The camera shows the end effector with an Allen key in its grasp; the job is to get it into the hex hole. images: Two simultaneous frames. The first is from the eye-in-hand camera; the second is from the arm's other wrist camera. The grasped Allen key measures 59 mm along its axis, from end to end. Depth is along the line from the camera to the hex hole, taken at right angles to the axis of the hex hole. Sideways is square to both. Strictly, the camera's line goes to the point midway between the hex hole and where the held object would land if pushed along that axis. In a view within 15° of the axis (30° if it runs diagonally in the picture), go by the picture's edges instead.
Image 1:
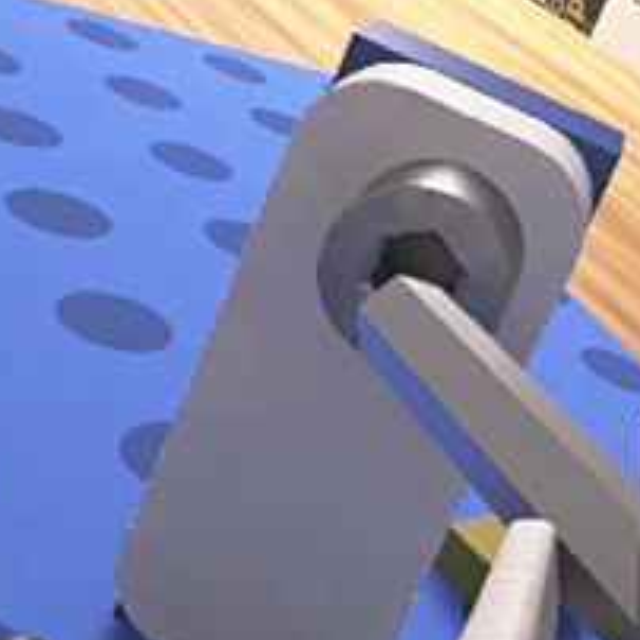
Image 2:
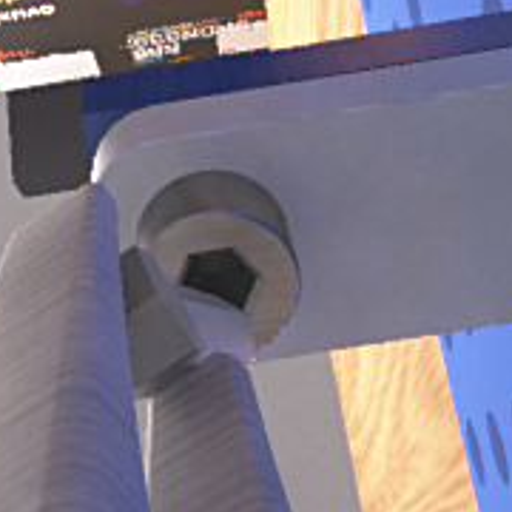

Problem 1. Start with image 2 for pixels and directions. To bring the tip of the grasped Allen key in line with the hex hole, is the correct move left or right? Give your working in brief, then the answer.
Tip at [218, 339], hex hole at [218, 287]
Gap along the axis ≈ 12.7 mm
Pushed straight in, it lands at [211, 284]
Its miss has a component of 6.2 px left
Scale that way ≈ 7.72 px/mm
Offset = 6.2 / 7.72 = 0.8 mm
Answer: Right
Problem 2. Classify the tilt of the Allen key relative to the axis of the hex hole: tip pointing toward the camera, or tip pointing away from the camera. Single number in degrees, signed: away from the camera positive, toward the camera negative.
34
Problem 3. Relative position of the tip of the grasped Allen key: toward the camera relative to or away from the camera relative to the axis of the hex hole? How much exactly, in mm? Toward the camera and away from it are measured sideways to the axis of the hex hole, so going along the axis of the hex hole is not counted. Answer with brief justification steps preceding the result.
Image 2: tip at [218, 339], hex hole at [218, 287]
Image 1: tip at [397, 316], hex hole at [413, 280]
Let g be the gap along the axis, d the offset away from image 2's camera, and s the offset to the right in image 2
s ≈ -0.8 mm
In image 2 it looks 5.9 mm out along the axis: 0.5 g + 0.86 d = 5.9
In image 1 it looks 0.6 mm across the axis (right is positive): -1.0 d + 0.08 s = 0.6
Solving: g = 12.9 mm, d = -0.7 mm
Answer: Toward, 0.7 mm
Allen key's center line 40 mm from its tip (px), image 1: [599, 535]
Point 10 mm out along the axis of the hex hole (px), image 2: [223, 330]
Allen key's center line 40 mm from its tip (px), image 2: [153, 335]
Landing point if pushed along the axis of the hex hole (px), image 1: [421, 277]
